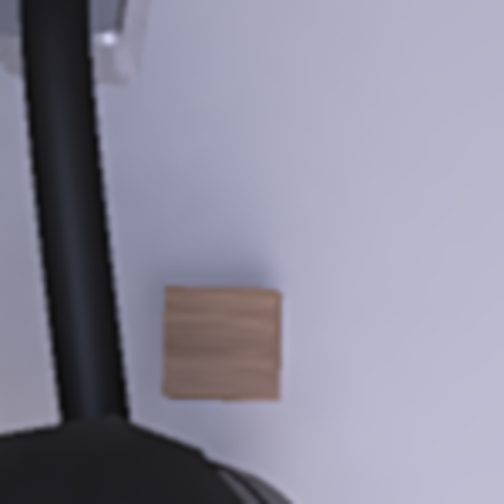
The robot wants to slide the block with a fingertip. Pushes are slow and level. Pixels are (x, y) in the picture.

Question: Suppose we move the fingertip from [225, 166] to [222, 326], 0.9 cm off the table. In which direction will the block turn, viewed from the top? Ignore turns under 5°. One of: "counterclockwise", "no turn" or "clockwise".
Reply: no turn

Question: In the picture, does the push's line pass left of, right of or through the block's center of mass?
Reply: Through it

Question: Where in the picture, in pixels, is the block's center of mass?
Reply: [223, 344]
